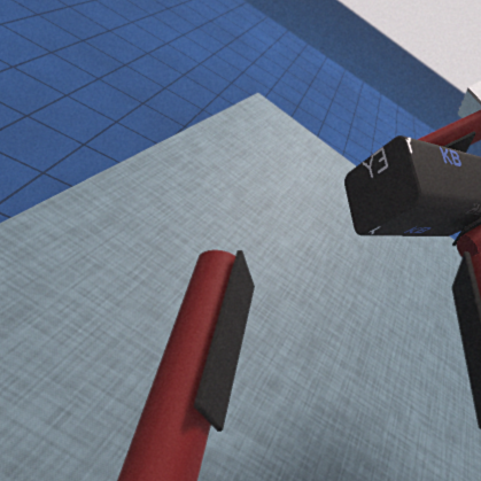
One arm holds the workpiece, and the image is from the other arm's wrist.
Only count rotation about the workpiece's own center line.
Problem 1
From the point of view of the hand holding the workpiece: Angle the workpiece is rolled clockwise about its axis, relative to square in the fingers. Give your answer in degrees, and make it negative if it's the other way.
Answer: -16
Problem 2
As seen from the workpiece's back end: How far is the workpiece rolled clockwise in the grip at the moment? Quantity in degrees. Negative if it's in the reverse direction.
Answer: -16
